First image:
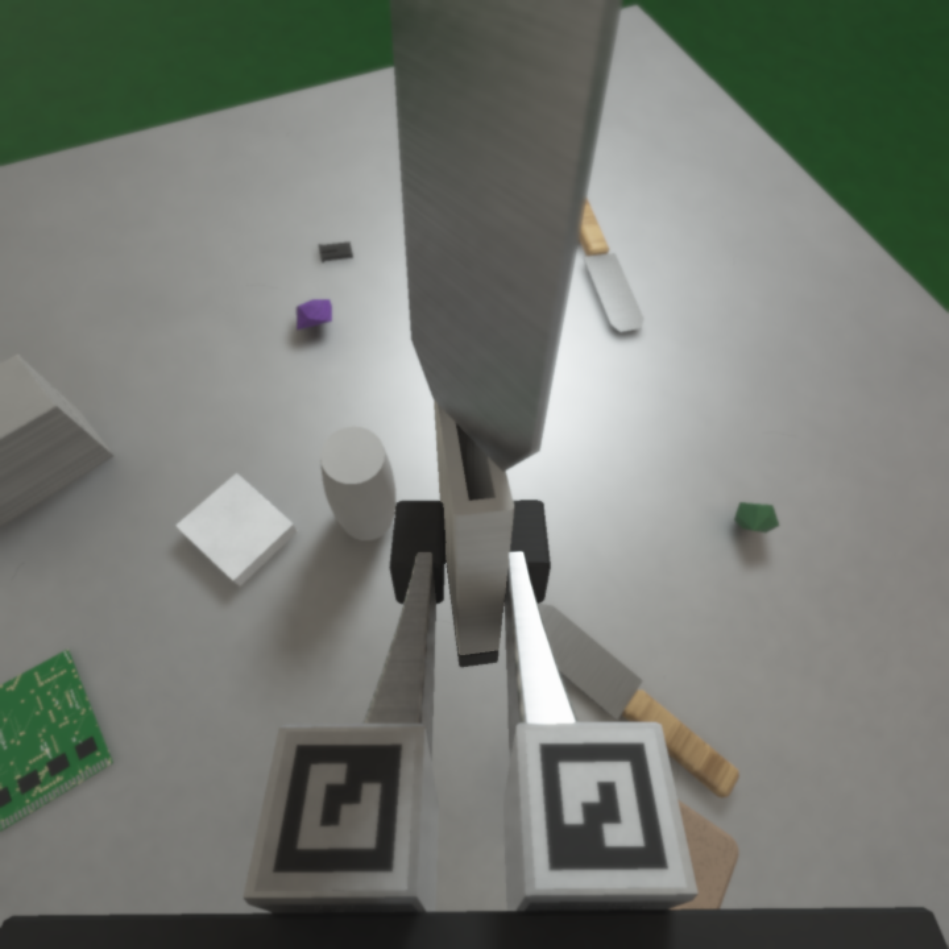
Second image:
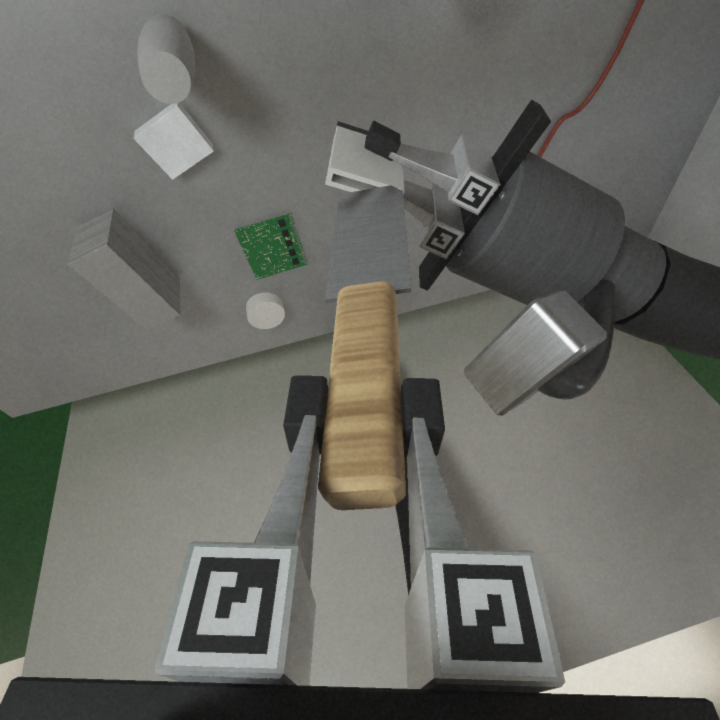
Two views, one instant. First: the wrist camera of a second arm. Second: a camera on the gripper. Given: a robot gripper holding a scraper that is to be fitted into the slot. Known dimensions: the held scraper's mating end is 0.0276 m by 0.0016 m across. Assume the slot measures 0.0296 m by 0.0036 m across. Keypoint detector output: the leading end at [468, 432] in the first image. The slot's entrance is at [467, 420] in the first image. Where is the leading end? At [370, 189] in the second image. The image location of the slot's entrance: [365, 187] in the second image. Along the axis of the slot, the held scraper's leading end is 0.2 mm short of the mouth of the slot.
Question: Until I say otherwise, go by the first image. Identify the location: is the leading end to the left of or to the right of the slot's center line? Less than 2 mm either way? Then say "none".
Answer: none
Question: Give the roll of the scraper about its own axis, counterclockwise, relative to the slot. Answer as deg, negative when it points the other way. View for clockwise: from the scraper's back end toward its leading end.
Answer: +27
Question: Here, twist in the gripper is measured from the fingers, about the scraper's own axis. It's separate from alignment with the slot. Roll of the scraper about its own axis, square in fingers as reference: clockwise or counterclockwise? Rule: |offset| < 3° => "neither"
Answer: counterclockwise
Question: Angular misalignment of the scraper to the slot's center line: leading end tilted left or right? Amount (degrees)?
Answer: 1° left
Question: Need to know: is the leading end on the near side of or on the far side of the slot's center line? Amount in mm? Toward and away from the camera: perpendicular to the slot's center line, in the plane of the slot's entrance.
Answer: 3 mm to the near side
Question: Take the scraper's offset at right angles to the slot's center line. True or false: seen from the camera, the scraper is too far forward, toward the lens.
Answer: True
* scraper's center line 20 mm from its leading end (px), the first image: [472, 313]
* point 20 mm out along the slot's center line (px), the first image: [467, 302]
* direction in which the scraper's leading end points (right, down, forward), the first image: [-0.03, 0.64, 0.76]
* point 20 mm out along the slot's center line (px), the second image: [363, 210]
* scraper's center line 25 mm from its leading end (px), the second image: [369, 218]
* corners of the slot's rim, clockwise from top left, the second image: [333, 173], [398, 193], [395, 200], [331, 181]
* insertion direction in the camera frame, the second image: [0.03, -0.74, 0.67]
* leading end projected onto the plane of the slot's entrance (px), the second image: [370, 189]
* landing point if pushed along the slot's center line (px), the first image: [468, 433]
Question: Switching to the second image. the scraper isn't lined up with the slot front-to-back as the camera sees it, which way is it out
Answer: back, away from the camera
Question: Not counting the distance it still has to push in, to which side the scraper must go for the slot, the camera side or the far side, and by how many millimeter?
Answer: To the camera side, 1 mm.
